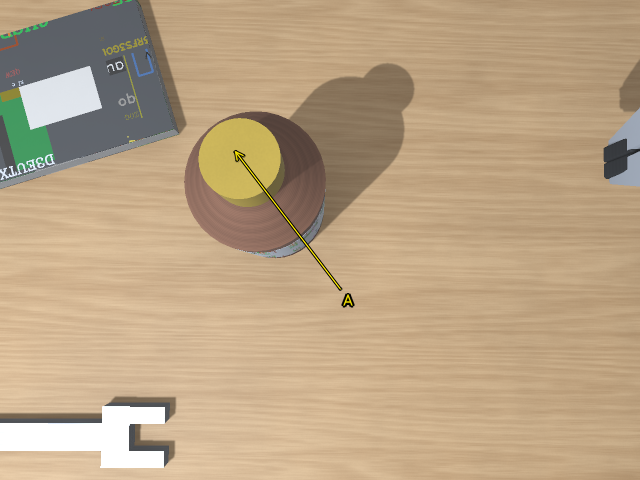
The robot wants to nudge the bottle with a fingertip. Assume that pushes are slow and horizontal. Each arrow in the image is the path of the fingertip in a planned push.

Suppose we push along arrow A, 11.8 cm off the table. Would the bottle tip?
Yes
